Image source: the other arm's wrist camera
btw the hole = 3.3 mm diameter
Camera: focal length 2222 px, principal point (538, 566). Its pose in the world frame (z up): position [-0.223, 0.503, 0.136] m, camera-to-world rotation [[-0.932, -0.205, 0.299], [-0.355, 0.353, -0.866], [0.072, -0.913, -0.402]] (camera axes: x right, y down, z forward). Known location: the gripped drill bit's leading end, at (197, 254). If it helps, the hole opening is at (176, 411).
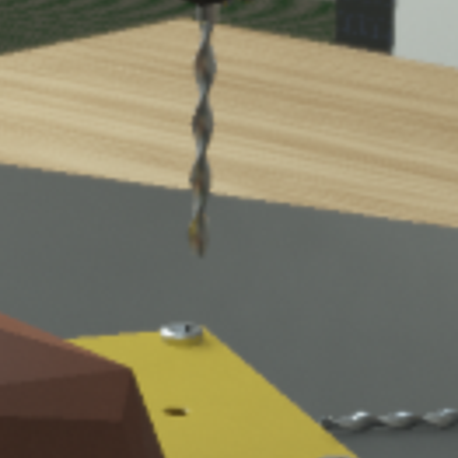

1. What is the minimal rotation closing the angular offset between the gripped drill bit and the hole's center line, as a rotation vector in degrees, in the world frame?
[-3, 0, 0]
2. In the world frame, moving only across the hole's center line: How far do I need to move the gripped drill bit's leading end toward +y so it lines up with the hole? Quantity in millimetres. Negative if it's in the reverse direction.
5
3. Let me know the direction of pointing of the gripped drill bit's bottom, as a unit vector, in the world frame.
[0.01, 0.04, -1.00]
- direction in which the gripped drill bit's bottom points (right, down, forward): [-0.09, 0.93, 0.37]
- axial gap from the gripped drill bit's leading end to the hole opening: 22 mm
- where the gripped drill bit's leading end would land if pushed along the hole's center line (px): (196, 402)
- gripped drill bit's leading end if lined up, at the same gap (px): (177, 261)
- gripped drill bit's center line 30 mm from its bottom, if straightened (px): (200, 40)
